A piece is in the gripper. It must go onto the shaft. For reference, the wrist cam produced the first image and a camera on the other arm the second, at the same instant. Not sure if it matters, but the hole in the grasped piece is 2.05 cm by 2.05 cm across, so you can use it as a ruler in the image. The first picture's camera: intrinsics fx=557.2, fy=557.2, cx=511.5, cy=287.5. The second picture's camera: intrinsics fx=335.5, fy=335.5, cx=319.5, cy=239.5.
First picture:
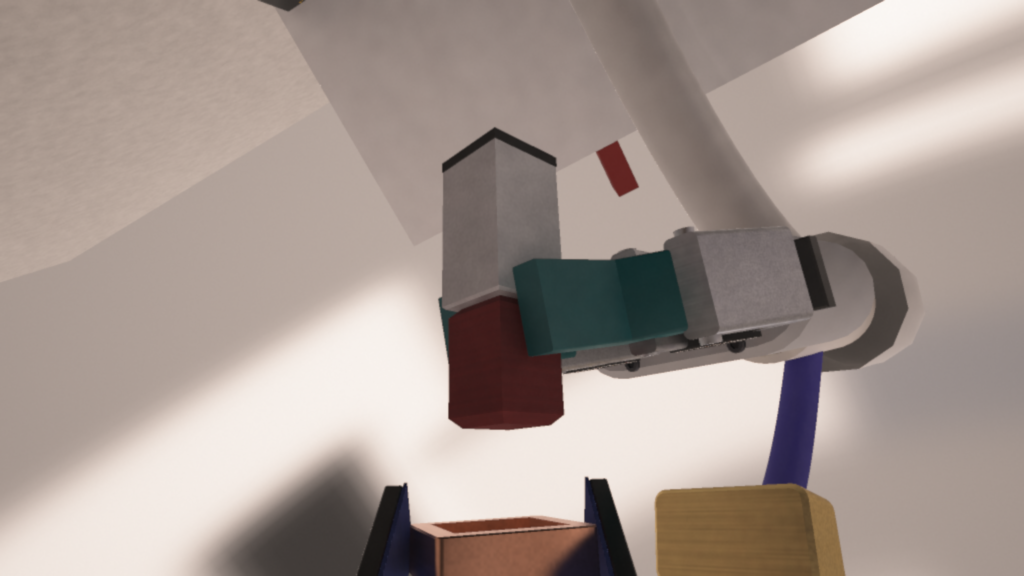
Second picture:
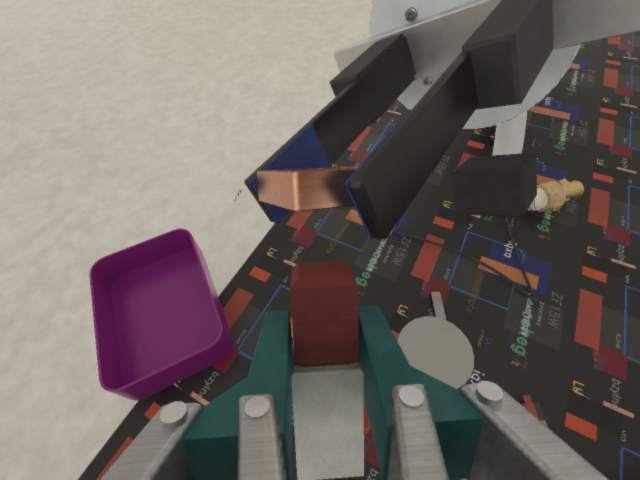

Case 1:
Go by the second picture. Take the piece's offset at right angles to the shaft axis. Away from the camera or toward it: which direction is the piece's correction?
Toward the camera.
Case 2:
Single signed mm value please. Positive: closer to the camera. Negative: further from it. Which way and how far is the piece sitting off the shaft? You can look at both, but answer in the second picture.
-4.3
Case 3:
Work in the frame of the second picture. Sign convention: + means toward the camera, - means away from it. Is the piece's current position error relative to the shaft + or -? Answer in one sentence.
The error is -.
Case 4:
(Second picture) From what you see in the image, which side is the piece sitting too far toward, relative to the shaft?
The right
